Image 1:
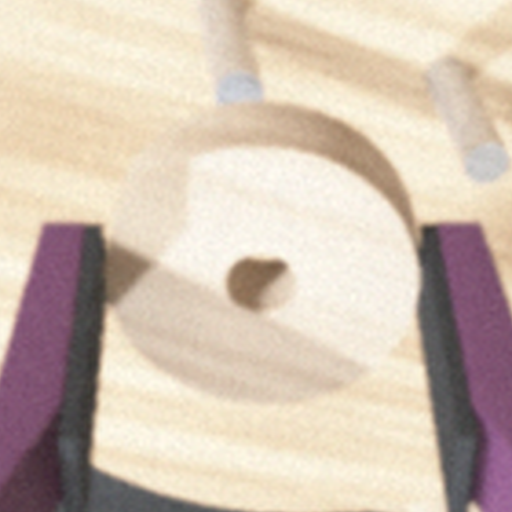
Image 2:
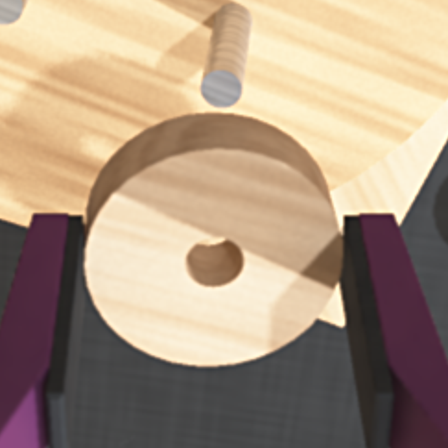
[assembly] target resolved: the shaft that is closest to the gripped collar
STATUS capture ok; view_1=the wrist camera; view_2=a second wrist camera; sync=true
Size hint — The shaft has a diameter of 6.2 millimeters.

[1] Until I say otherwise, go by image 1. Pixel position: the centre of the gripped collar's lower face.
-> (264, 230)
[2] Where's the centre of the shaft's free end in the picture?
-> (239, 94)
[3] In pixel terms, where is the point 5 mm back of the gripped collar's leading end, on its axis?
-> (262, 257)
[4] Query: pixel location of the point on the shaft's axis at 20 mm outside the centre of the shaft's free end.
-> (259, 179)
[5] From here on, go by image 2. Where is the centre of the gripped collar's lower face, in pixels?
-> (208, 220)
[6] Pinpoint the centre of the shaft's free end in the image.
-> (221, 89)
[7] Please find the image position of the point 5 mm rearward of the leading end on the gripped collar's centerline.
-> (211, 242)
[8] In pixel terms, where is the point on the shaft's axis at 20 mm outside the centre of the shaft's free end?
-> (209, 156)
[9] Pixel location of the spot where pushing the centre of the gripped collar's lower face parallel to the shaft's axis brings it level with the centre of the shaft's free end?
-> (228, 100)
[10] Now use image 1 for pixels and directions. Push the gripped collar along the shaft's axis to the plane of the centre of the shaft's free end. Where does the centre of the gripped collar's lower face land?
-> (230, 81)
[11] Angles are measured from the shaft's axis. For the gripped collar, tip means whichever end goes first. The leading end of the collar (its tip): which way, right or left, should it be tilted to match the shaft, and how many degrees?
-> Left, 9°
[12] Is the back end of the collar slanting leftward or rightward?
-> It slants leftward.
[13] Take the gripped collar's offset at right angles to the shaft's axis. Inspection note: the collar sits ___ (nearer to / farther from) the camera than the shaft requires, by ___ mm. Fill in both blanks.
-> Nearer to, 2.0 mm
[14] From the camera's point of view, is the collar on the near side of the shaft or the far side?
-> The near side.
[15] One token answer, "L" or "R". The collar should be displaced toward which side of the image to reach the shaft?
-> R
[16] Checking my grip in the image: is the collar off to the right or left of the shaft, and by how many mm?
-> Left, 0.7 mm
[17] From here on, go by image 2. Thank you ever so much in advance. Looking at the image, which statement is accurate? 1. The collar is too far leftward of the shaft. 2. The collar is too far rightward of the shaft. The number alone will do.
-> 2
